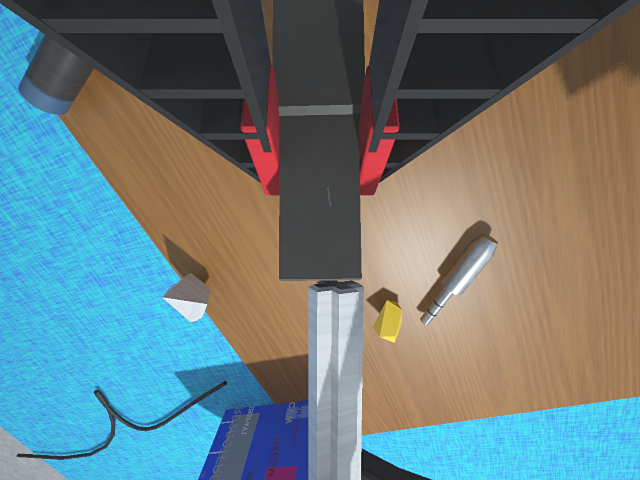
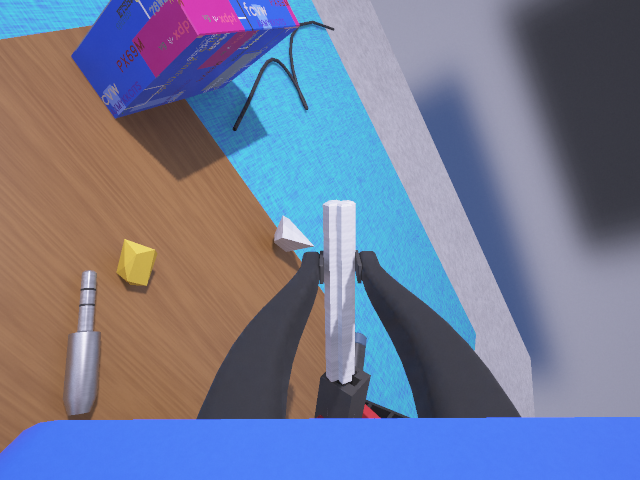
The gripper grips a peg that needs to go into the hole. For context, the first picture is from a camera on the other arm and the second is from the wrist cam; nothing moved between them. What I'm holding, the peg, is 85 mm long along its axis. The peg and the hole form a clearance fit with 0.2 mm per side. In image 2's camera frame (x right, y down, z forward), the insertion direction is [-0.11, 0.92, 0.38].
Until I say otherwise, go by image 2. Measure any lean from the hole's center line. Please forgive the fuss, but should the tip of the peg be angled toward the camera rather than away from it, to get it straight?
No
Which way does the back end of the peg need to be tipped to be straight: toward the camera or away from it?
The back end needs to be tipped toward the camera.
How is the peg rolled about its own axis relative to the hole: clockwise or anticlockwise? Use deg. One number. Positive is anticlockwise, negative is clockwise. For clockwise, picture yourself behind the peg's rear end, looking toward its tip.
-27
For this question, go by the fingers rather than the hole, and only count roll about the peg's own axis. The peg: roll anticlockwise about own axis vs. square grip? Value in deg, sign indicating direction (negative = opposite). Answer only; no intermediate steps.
28
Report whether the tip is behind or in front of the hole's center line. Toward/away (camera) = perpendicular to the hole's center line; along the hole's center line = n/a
in front
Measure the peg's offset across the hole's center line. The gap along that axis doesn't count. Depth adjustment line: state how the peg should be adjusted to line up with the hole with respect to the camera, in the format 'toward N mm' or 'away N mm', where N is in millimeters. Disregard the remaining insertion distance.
away 2.8 mm
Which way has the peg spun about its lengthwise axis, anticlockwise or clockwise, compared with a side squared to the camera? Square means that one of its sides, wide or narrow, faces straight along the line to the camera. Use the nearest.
anticlockwise
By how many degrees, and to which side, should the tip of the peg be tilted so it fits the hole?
9° to the left
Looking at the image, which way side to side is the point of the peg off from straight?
Right
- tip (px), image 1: [336, 283]
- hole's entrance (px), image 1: [321, 279]
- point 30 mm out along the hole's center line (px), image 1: [322, 406]
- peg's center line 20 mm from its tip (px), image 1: [335, 361]
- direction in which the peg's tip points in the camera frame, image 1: [0.00, -1.00, -0.08]
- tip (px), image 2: [340, 376]
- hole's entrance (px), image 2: [346, 375]
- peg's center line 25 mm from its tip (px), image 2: [340, 329]
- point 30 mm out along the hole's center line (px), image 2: [355, 324]
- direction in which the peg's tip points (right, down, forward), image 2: [0.02, 0.96, 0.27]
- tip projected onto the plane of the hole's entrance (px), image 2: [340, 378]
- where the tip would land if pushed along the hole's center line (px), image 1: [336, 279]
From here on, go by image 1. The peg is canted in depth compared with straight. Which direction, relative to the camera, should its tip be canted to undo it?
Away from the camera
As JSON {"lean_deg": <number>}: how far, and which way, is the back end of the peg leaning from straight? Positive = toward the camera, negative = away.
{"lean_deg": -10}
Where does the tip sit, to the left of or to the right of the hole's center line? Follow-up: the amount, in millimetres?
3.7 mm right
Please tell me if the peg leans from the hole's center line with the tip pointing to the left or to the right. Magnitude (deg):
1° right
